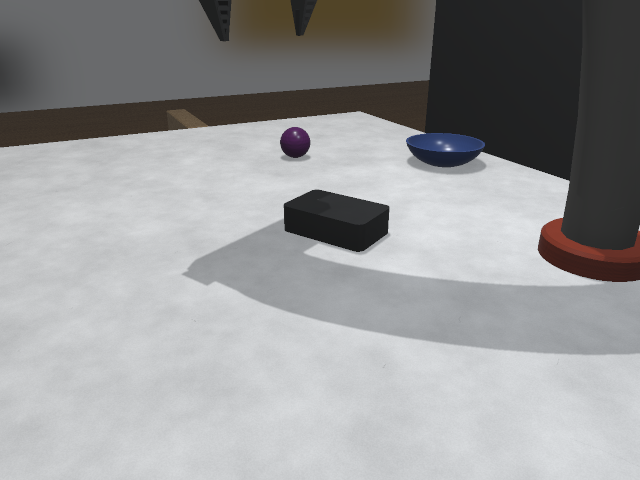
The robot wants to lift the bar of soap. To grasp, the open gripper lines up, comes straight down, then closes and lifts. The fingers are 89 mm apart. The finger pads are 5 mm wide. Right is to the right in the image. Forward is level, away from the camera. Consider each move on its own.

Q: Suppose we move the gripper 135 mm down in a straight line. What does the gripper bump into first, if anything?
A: Nothing

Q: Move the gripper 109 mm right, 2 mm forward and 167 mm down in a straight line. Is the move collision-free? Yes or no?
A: No

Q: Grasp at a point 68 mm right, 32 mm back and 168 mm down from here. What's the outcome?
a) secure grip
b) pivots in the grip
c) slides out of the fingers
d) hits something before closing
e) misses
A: a
